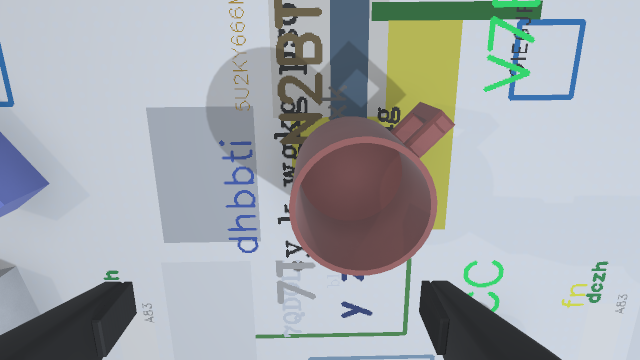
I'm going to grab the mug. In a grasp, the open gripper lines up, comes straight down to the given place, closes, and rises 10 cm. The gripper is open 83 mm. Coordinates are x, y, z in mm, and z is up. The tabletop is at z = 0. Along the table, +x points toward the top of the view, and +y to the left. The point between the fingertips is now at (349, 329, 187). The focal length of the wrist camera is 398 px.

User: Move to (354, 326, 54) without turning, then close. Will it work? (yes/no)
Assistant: yes
